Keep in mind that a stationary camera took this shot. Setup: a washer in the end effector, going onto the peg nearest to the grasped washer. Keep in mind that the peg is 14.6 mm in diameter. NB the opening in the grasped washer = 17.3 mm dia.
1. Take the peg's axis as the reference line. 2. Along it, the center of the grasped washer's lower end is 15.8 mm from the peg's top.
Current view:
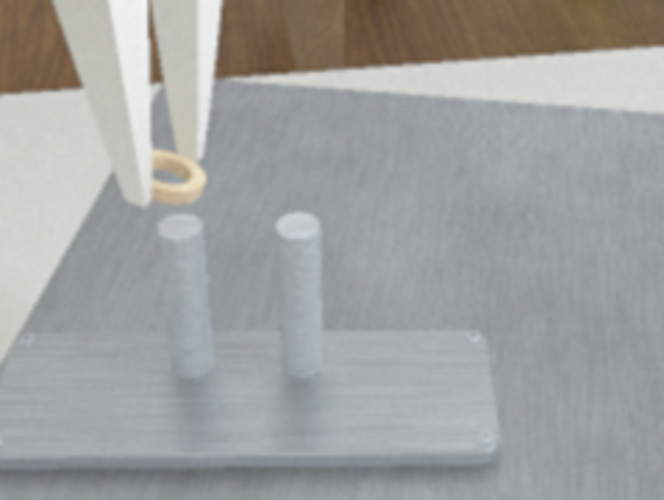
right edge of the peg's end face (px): (202, 224)
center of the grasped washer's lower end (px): (163, 182)
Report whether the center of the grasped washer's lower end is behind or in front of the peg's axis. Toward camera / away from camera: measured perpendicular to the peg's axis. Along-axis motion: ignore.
behind
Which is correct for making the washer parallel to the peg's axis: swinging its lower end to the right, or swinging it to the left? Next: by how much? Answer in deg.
right, 18°
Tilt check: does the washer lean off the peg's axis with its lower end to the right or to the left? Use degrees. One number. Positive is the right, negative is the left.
-18
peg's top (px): (179, 226)
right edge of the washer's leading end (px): (201, 189)
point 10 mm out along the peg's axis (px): (177, 201)
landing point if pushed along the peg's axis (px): (167, 222)
